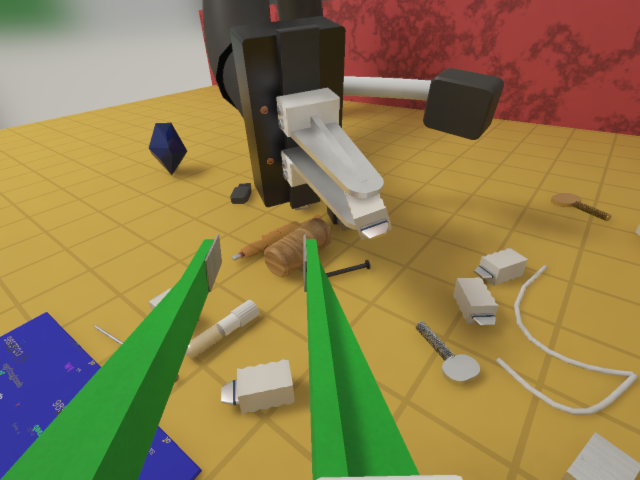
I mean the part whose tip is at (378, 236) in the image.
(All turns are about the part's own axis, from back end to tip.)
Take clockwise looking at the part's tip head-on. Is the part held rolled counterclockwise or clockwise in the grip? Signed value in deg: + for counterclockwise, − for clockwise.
19
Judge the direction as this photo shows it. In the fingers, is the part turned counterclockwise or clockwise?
Counterclockwise
